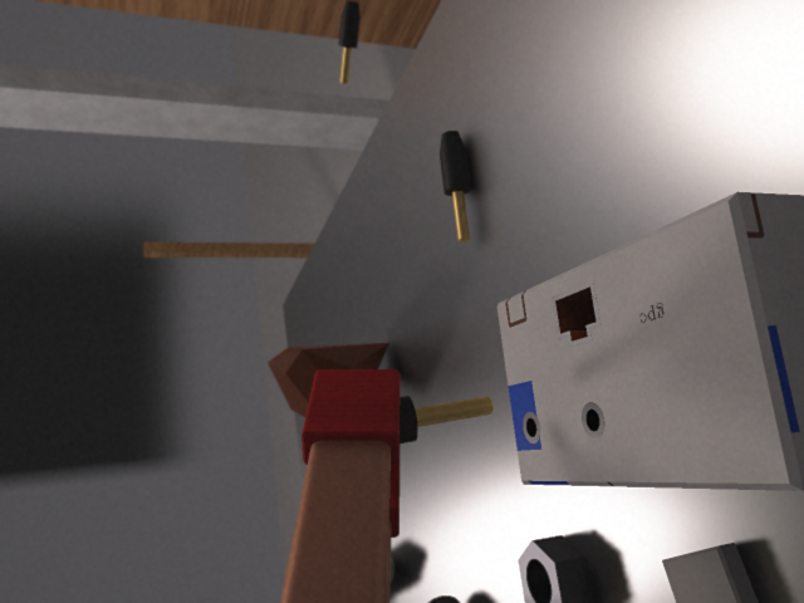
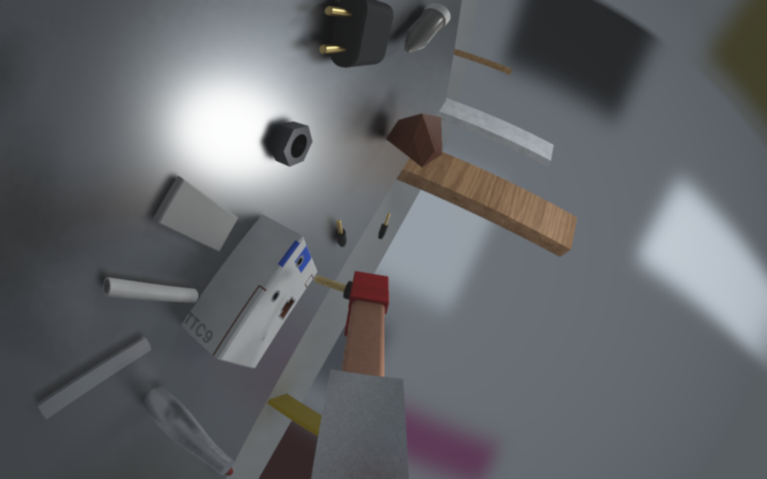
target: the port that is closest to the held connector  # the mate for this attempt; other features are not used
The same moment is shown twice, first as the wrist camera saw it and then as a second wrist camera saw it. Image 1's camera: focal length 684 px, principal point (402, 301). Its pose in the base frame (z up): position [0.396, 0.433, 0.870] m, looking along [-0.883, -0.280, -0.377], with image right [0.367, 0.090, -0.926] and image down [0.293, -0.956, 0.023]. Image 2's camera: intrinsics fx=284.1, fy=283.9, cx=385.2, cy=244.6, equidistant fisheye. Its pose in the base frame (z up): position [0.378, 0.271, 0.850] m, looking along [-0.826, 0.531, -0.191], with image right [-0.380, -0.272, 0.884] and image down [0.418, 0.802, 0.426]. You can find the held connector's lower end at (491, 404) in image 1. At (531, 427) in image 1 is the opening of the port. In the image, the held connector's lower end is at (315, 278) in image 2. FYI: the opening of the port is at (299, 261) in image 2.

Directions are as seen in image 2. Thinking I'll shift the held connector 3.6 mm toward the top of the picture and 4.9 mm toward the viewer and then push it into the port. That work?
No. Tilt the held connector's back end 9° toward the bottom of the picture, pivoting on its tip. Then make that move, and guide it straight in.
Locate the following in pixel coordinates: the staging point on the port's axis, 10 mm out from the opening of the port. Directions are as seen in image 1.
(492, 431)
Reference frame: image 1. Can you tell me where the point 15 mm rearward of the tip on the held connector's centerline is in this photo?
(424, 416)
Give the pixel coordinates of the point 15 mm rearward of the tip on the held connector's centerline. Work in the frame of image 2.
(341, 287)
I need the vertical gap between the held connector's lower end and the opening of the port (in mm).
10.6 mm
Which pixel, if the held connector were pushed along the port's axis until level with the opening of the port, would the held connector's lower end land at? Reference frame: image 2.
(299, 269)
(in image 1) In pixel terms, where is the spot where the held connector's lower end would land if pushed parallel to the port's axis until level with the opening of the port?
(533, 401)
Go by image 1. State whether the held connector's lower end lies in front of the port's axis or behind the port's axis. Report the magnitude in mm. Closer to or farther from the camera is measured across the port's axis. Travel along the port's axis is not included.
In front, 2.1 mm
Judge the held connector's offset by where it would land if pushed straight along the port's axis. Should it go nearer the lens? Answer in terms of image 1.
No
